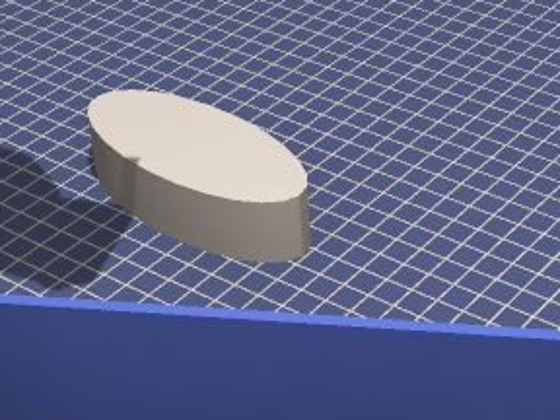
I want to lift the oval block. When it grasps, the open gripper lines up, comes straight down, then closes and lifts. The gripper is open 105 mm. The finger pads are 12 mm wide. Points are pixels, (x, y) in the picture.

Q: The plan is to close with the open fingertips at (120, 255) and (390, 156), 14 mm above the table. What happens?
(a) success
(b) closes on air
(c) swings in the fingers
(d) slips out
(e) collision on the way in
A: a
